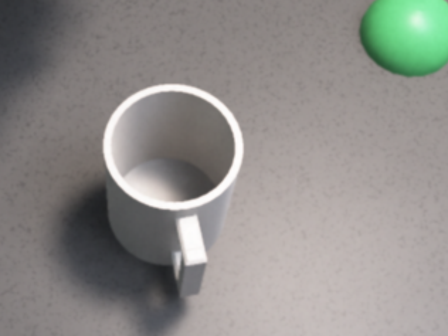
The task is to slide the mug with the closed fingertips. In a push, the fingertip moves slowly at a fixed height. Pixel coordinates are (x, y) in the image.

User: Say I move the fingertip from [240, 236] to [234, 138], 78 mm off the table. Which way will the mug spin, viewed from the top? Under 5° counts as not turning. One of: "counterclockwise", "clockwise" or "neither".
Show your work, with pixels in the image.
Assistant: In the image, it goes mostly up.
The center of mass is at [171, 192]. Projected to the push's height, it's at [174, 167].
The push's line passes right of the center of mass.
Pushing up, right of the center of mass, turns it counterclockwise.
Answer: counterclockwise
